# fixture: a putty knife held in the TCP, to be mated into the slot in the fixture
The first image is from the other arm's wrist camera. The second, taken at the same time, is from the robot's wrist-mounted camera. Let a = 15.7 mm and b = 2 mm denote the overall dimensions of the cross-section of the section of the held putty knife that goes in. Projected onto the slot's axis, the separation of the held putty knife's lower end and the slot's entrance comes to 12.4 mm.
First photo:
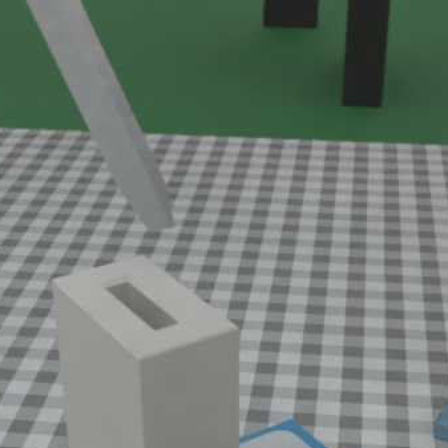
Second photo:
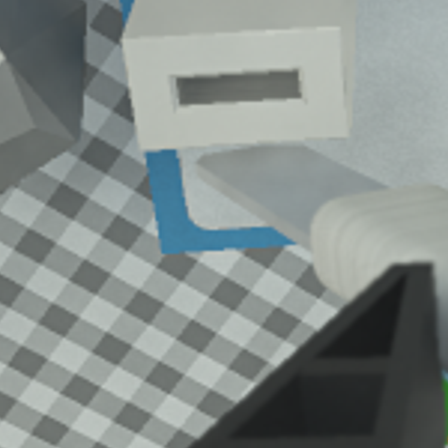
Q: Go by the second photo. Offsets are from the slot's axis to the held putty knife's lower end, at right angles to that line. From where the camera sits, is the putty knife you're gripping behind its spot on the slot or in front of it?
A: Behind
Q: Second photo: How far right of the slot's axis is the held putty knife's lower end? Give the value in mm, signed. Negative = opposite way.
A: 1.3
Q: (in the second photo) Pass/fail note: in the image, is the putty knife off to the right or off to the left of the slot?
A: Off to the right
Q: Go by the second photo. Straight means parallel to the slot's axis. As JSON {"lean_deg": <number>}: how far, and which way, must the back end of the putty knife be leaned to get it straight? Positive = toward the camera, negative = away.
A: {"lean_deg": -21}
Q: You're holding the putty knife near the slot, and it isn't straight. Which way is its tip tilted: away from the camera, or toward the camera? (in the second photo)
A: away
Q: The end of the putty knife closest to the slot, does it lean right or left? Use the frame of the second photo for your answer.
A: It leans left.
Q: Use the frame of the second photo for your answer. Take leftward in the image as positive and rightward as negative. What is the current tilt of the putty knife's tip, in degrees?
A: 16°
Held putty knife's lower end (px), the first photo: [160, 227]
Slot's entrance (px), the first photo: [141, 301]
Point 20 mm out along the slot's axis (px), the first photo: [135, 188]
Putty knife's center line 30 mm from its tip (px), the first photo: [76, 51]
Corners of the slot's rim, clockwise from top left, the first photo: [104, 283], [127, 277], [180, 319], [156, 327]
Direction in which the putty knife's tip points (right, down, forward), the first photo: [0.41, 0.84, 0.36]
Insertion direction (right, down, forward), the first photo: [0.00, 0.84, 0.55]
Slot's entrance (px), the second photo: [238, 90]
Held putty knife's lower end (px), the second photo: [236, 152]
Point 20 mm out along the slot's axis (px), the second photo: [227, 149]
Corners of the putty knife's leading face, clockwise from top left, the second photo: [202, 154], [268, 144], [269, 150], [203, 161]
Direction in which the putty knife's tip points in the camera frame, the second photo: [-0.43, -0.18, 0.88]
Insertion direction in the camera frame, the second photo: [-0.10, -0.48, 0.87]
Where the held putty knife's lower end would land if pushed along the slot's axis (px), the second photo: [242, 116]
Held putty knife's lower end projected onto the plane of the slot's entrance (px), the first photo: [163, 294]
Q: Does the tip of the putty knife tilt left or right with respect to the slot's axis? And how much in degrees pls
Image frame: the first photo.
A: Right, 23°
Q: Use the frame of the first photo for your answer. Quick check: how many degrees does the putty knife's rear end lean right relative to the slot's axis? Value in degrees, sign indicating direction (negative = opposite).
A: -23
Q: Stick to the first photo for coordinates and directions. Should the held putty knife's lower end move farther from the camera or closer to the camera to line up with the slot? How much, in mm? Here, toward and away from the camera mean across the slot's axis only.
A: Closer, 2.1 mm
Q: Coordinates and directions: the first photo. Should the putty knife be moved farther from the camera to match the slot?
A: No
